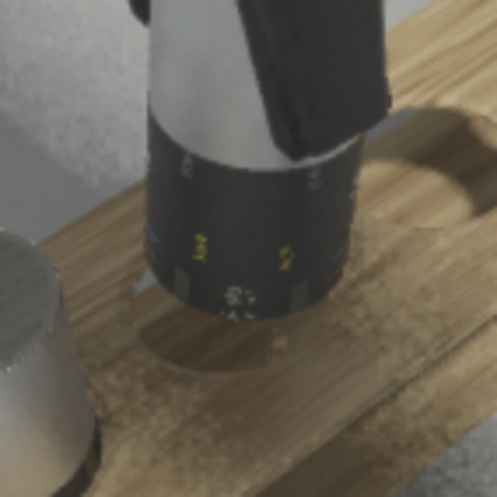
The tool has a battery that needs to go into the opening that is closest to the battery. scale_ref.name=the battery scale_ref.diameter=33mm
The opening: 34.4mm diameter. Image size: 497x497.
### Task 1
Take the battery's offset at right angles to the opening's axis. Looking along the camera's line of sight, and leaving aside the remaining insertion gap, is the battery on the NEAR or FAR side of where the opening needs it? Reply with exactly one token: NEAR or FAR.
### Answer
NEAR
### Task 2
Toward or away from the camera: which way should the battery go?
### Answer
Away from the camera
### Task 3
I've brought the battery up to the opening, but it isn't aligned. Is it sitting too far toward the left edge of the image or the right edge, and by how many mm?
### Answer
The right edge, 3.9 mm
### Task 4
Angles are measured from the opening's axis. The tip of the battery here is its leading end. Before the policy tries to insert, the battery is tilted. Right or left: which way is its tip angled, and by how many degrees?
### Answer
Left, 9 degrees
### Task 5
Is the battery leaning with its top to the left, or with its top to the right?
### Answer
Top to the right
